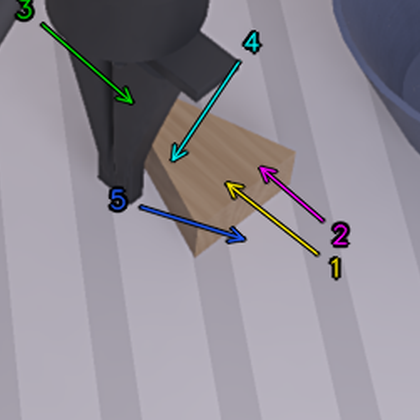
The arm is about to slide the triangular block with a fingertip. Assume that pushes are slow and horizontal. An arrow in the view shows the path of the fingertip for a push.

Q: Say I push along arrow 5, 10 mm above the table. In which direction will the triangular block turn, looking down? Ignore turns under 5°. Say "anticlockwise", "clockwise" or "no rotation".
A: anticlockwise

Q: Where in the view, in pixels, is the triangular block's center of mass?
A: (197, 163)

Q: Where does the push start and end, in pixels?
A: From (141, 207) to (243, 238)
